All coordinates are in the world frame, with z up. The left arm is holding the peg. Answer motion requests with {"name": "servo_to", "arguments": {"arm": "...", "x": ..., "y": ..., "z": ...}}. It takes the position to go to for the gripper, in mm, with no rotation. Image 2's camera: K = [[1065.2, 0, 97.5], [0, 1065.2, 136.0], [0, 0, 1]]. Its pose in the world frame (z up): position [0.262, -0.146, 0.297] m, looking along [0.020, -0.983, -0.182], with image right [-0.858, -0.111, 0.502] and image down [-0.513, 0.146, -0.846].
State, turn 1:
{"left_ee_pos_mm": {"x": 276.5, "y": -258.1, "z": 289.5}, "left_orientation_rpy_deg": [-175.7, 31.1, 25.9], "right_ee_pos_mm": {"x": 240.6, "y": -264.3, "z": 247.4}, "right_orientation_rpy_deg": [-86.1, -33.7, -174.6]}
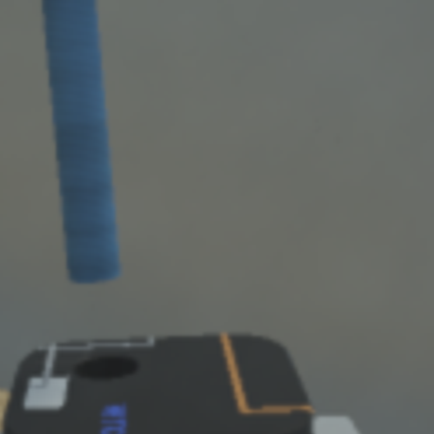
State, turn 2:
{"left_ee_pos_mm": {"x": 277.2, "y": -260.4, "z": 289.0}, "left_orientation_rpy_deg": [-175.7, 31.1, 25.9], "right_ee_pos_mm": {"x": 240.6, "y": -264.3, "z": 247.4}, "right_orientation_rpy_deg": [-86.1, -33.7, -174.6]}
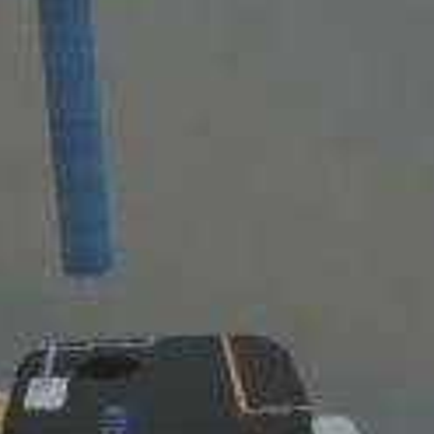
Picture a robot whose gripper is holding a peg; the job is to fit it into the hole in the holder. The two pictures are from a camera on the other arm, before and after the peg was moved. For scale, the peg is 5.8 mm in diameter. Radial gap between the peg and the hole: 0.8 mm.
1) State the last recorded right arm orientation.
[-86.1, -33.7, -174.6]
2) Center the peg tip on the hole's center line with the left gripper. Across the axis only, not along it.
{"name": "servo_to", "arguments": {"arm": "left", "x": 276.1, "y": -259.8, "z": 289.7}}
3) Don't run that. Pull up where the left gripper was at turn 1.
{"x": 276.5, "y": -258.1, "z": 289.5}
